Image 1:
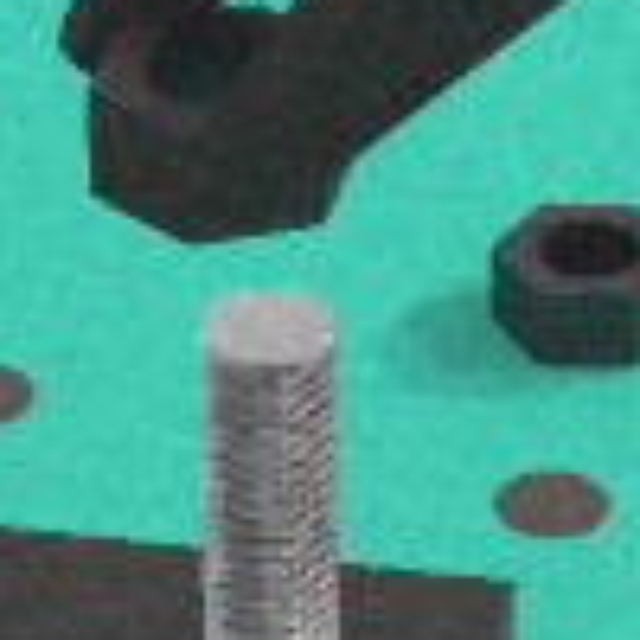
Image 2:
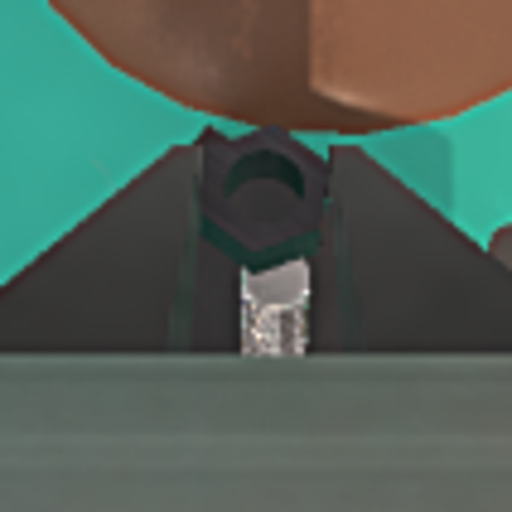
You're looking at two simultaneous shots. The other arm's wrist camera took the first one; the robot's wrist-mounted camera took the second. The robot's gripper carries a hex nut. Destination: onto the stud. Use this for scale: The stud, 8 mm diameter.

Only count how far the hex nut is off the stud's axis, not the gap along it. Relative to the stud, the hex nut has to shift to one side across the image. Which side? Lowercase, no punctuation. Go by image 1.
right
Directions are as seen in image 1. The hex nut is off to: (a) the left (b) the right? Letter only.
a
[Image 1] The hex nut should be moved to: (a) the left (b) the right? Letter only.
b
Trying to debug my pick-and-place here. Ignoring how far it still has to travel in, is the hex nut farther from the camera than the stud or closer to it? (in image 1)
Closer
